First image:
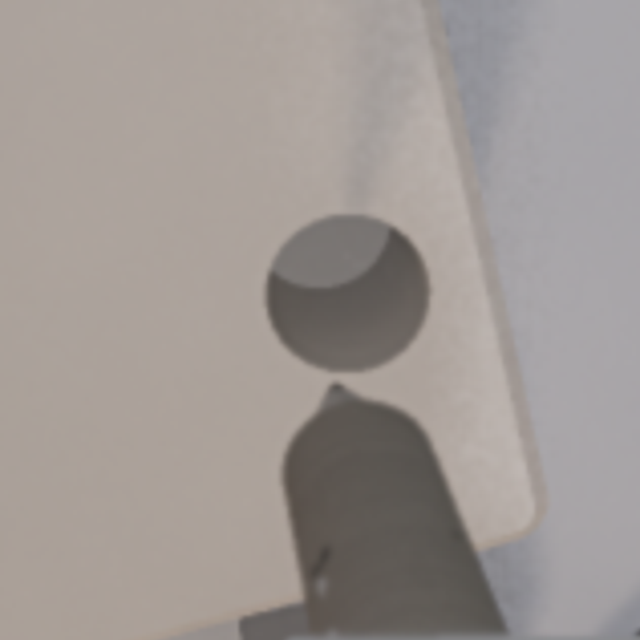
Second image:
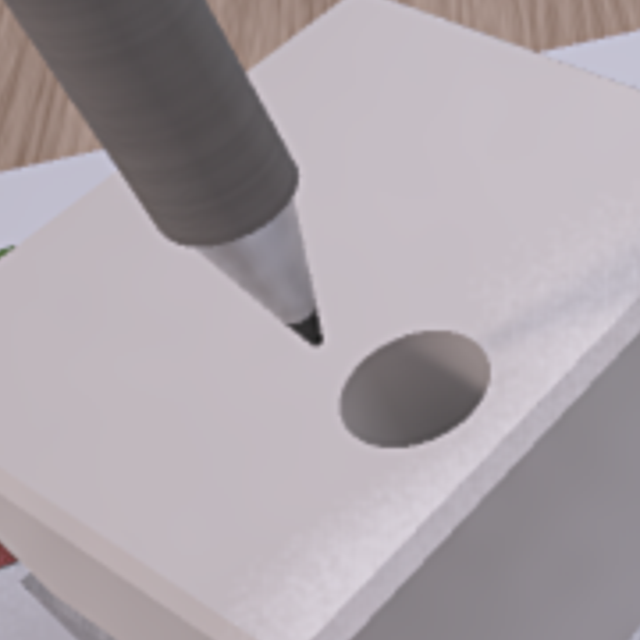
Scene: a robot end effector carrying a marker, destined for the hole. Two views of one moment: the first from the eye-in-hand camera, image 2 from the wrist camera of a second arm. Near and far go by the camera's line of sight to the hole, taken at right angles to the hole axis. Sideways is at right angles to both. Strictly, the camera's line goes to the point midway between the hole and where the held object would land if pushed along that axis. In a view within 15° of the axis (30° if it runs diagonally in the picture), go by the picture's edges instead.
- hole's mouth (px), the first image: (348, 295)
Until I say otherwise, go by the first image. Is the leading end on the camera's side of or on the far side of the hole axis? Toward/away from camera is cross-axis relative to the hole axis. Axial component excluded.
far side
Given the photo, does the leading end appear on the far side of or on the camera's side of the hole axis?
far side
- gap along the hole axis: 10.1 mm
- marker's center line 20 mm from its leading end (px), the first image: (360, 474)
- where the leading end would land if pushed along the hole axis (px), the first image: (324, 353)
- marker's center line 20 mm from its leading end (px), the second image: (225, 191)
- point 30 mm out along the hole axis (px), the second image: (300, 167)
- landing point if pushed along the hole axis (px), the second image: (355, 408)
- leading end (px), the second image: (317, 342)
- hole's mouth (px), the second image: (415, 387)
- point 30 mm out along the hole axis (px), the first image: (389, 401)
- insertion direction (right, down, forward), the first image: [-0.21, -0.39, 0.90]
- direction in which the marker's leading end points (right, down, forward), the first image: [-0.21, -0.40, 0.89]
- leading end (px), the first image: (335, 388)
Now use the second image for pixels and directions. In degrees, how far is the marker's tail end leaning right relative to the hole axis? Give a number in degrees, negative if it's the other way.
-0.9
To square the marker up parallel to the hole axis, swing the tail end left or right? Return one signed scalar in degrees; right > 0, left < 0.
+0.9
